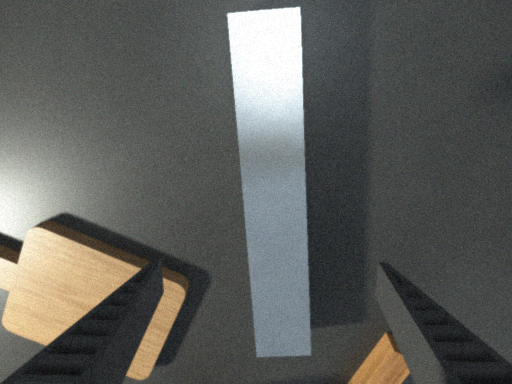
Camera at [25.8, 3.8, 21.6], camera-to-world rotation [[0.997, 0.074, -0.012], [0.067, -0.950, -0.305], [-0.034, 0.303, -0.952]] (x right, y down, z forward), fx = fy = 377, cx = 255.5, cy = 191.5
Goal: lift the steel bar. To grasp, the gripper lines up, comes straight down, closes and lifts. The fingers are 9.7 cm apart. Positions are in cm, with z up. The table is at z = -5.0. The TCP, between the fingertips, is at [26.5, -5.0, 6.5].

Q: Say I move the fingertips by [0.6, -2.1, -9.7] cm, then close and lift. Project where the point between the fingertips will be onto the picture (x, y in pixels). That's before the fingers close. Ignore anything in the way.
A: [274, 233]

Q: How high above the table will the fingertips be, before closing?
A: 1.8 cm

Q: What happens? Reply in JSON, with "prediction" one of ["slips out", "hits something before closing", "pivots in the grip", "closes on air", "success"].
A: {"prediction": "pivots in the grip"}

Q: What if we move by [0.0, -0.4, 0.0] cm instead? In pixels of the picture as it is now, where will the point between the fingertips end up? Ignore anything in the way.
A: [267, 285]
